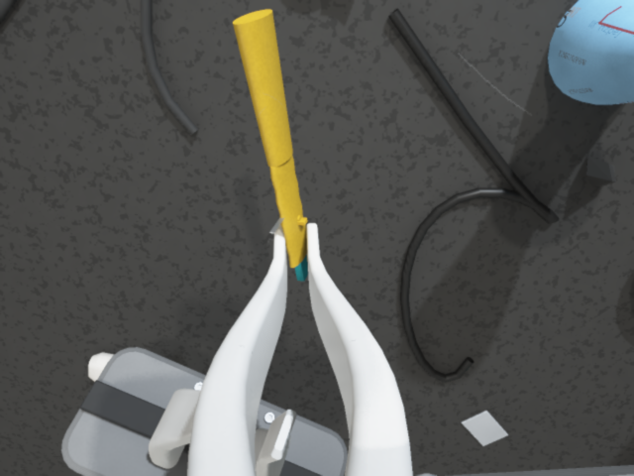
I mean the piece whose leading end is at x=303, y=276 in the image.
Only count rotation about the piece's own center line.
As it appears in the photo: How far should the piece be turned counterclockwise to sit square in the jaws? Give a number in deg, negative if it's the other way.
22

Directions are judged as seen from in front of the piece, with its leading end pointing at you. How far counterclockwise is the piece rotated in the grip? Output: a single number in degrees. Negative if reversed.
22

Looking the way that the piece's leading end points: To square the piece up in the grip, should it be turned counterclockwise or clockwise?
Counterclockwise
